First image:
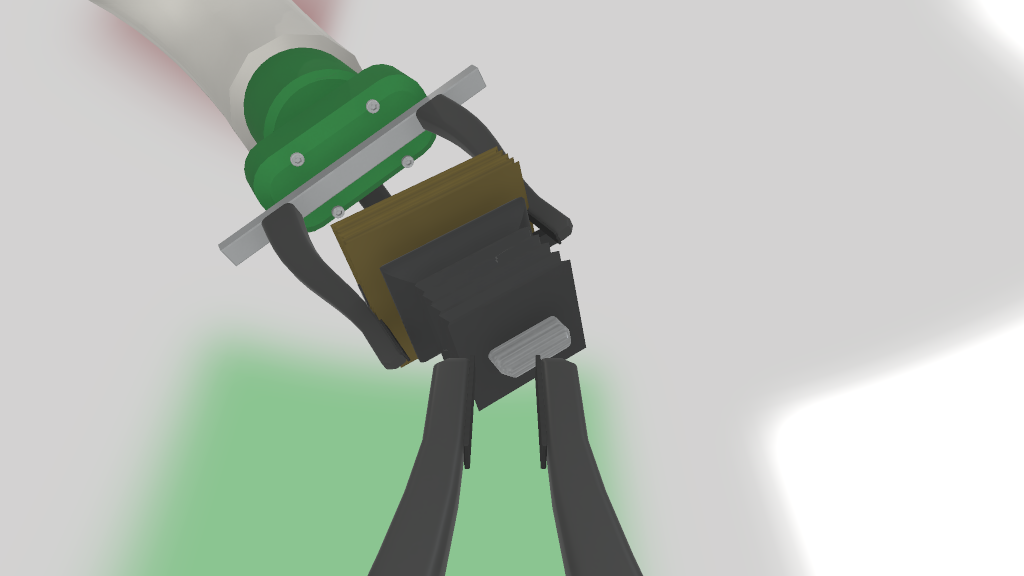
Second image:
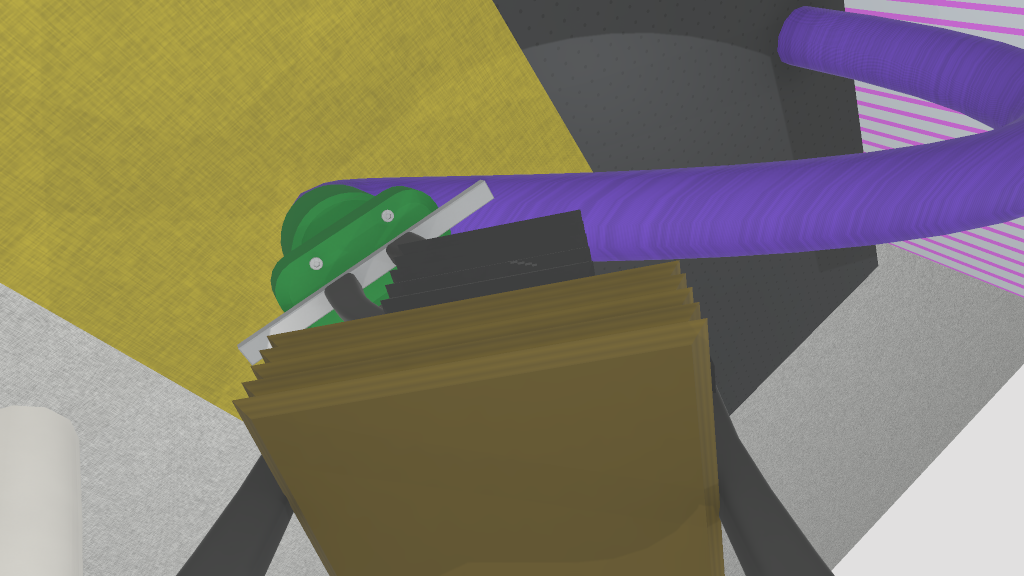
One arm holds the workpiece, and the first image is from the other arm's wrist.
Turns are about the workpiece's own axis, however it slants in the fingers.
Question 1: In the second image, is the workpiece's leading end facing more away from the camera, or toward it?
Away
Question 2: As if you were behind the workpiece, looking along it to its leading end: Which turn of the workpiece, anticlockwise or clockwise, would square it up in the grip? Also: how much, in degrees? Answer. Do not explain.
Clockwise, 12°
